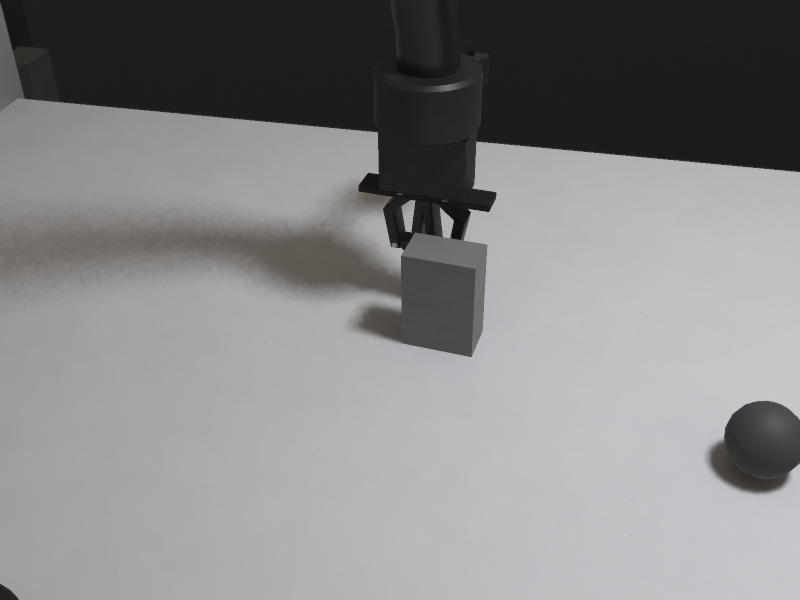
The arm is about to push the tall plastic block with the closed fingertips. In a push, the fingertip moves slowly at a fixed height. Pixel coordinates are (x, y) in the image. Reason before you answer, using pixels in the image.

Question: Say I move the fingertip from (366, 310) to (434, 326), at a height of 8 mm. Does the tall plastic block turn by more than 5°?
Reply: Center of mass: (443, 295)
Looking along the push, its line passes 1 mm left of the center of mass.
That leaves almost no lever to turn it.
Answer: No
